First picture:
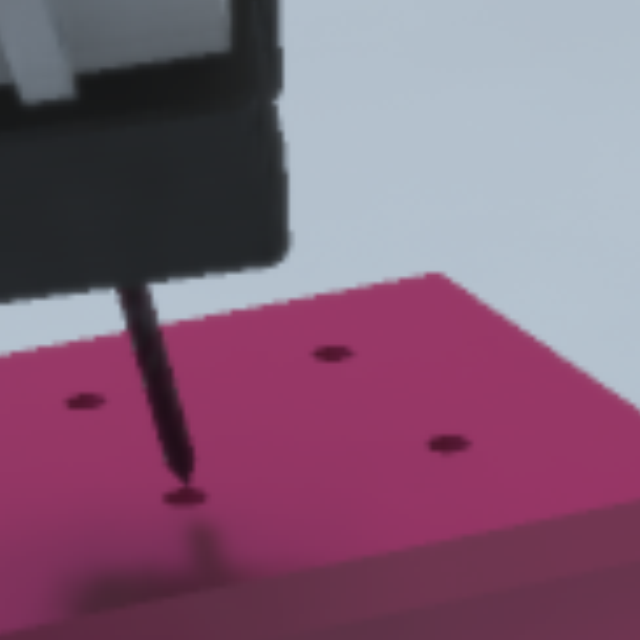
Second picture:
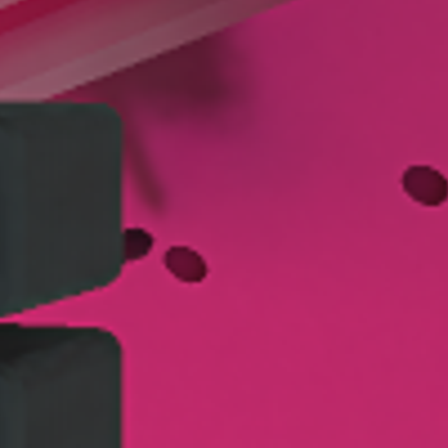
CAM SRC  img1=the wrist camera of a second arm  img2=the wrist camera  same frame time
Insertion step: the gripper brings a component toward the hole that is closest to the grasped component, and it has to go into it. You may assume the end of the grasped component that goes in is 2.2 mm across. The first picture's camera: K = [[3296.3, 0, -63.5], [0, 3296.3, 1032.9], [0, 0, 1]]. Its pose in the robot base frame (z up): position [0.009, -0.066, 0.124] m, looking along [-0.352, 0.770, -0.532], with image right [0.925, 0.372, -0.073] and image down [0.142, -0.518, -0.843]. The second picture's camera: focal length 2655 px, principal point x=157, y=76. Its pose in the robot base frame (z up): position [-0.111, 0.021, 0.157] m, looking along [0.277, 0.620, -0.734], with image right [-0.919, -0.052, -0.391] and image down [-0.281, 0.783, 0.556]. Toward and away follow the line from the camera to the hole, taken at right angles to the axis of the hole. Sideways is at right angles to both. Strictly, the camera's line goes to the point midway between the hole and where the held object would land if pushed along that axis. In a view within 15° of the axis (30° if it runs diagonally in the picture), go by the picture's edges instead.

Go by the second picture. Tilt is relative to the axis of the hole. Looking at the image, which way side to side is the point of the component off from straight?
Right
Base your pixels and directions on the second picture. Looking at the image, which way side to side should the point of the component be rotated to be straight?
Left
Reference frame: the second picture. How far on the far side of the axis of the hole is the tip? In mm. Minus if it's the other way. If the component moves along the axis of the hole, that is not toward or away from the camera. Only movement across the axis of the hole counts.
-3.2
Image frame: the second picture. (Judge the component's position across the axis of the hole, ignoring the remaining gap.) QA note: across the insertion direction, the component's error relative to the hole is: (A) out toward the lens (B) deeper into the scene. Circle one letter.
A
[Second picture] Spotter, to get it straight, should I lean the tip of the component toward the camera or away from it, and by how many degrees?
Toward the camera, 30°
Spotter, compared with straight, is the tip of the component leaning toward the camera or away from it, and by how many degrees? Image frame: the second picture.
Away from the camera, 30°
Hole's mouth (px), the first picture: x=185, y=497
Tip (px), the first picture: x=187, y=485
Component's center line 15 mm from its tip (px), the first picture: x=152, y=360
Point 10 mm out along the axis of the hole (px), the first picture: x=180, y=367
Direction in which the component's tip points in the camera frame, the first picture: [0.23, 0.42, 0.88]
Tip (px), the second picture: x=152, y=239
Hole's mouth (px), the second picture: x=185, y=264
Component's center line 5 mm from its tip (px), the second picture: x=127, y=245
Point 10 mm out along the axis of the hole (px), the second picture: x=128, y=354
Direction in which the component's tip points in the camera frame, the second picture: [0.34, -0.03, 0.94]
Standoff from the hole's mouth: 2.7 mm
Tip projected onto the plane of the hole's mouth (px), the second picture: x=168, y=215
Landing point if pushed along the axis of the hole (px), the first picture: x=188, y=520
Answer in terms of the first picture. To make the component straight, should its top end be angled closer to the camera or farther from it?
It should be angled farther from the camera.
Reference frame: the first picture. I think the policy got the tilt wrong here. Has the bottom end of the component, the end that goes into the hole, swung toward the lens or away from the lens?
away
